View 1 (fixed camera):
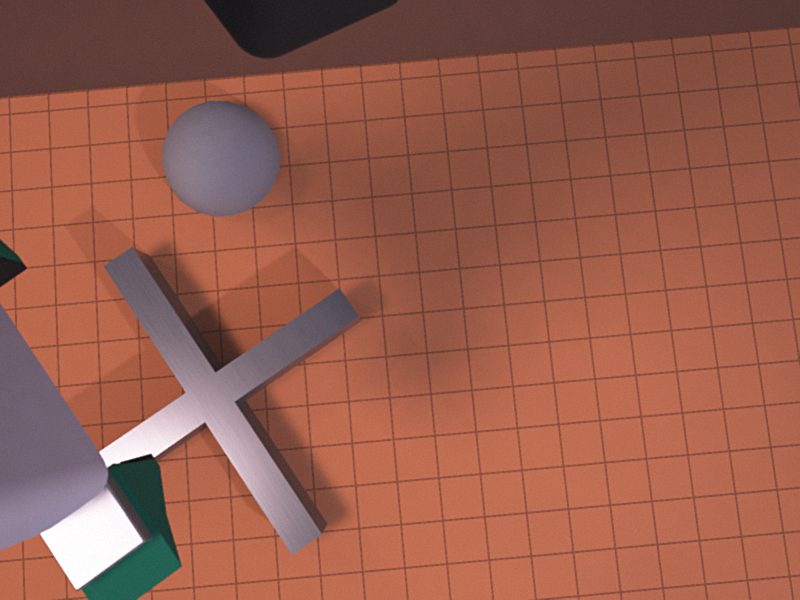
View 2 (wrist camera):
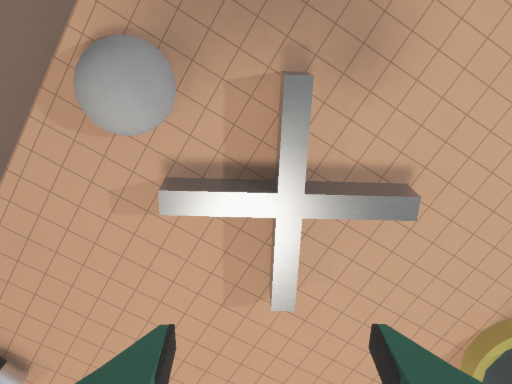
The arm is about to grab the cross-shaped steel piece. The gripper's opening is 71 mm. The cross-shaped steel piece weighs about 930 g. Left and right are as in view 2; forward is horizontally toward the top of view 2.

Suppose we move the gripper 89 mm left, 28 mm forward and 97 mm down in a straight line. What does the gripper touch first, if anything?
Nothing
